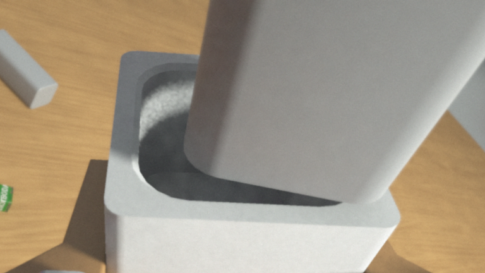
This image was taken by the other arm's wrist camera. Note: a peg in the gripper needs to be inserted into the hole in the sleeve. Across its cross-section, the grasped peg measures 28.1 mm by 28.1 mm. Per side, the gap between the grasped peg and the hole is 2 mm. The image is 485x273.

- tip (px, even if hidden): [282, 124]
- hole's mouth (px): [239, 123]
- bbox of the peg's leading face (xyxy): [183, 58, 381, 209]
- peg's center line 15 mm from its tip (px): [317, 36]
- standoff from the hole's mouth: 3.1 mm
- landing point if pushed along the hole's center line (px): [277, 139]

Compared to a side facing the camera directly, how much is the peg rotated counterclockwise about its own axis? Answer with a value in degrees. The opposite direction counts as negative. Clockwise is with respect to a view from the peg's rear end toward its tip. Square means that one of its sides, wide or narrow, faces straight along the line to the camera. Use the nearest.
14

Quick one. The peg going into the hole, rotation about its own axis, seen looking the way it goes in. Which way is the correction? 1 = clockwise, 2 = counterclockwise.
2

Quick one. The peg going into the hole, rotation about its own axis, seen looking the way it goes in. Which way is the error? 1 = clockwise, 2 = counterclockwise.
1

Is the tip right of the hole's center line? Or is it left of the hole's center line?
right

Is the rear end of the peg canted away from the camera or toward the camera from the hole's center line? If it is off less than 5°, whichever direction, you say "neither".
neither

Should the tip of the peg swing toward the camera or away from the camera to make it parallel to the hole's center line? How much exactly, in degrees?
toward, 3°

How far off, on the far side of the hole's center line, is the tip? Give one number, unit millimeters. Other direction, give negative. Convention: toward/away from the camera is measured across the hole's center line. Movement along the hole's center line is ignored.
-1.4

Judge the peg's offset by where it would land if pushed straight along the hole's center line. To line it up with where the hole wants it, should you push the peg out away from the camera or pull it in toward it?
Push out
